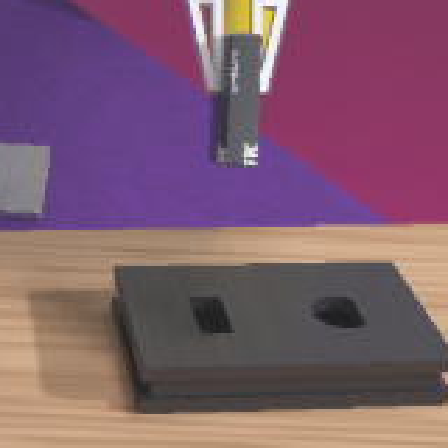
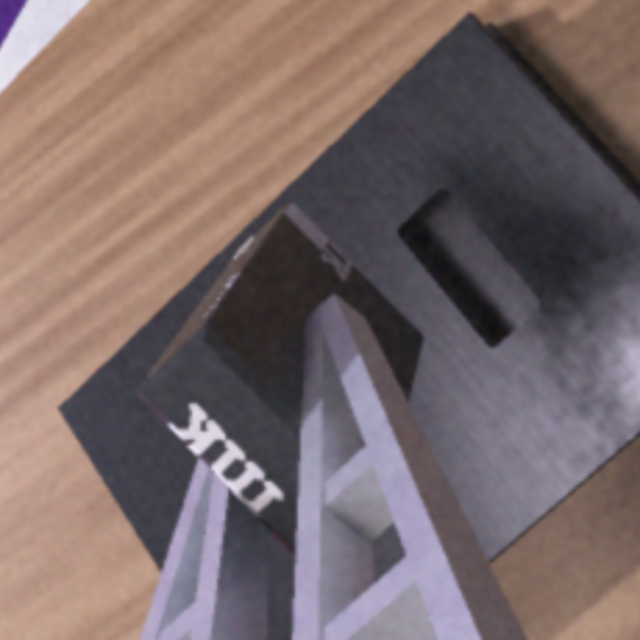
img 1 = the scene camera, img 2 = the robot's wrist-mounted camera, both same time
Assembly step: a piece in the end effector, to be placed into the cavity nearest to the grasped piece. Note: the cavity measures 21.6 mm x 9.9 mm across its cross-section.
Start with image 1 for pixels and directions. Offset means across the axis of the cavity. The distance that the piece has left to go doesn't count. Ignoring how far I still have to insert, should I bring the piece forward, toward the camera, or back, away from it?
I should bring it forward.
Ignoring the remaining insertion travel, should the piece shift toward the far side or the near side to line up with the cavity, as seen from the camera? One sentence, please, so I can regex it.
It should shift toward the near side.
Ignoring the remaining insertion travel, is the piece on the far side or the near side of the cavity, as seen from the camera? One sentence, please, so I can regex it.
It is on the far side.
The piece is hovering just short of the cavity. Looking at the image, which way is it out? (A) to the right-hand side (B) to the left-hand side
A
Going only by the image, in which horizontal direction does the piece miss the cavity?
Rightward
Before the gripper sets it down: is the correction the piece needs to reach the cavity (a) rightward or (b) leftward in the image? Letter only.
b
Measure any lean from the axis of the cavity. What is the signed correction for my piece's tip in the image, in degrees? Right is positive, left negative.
-3°
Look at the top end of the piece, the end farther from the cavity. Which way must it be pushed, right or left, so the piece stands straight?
Right
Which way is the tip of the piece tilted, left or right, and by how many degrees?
Right, 3 degrees
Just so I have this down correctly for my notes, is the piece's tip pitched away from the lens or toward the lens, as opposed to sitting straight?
Toward
